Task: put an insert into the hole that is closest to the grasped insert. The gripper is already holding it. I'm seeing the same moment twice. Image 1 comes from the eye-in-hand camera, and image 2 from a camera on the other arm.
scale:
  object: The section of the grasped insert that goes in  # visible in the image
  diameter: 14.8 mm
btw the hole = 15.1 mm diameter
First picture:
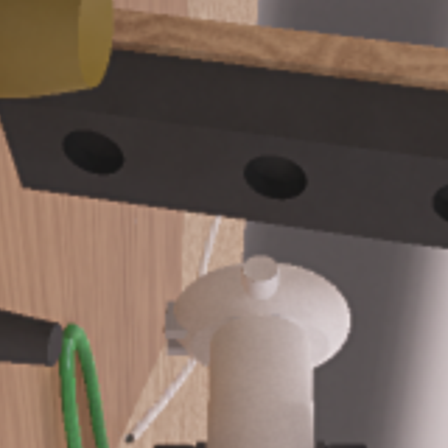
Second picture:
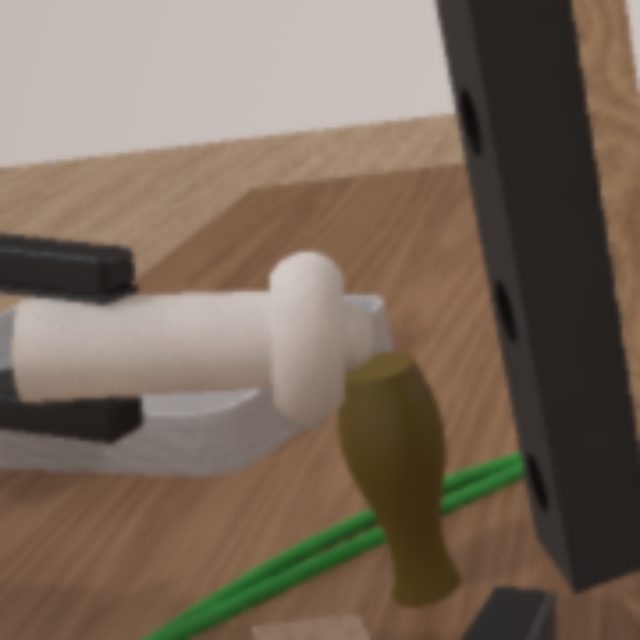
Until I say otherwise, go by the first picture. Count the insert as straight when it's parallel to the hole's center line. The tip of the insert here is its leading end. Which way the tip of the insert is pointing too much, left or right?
It points too much to the left.
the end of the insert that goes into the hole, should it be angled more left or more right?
right
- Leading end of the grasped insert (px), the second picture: (371, 335)
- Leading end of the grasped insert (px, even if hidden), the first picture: (260, 275)
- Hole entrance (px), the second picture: (506, 311)
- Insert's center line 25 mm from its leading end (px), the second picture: (246, 340)
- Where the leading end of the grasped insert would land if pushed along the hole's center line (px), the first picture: (284, 174)
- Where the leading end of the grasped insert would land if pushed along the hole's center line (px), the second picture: (502, 301)
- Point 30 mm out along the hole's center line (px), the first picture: (250, 281)
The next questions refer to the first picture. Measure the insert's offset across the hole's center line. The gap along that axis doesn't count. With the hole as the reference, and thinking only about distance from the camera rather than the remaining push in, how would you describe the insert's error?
Closer to the camera than the target
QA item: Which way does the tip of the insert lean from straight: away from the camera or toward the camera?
The tip leans 8.5° away from the camera.
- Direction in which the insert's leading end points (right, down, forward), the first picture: [0.00, -0.79, 0.62]
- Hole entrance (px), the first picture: (275, 177)
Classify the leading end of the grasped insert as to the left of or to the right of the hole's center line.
Right
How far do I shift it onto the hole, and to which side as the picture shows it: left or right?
1.8 mm to the left
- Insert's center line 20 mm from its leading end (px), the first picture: (260, 348)
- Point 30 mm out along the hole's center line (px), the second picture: (371, 347)
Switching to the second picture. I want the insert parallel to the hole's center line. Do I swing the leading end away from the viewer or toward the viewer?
Away
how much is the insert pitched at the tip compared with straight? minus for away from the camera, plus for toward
+2.9°
